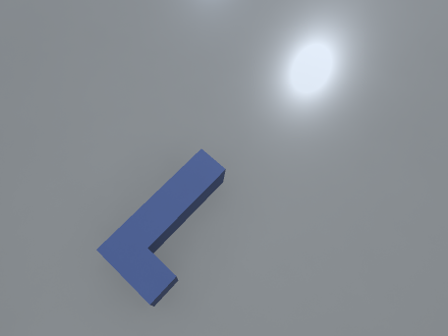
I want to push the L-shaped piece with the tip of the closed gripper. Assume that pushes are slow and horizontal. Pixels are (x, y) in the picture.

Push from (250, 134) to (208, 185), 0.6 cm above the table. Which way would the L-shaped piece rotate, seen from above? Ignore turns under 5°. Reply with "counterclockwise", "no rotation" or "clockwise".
no rotation
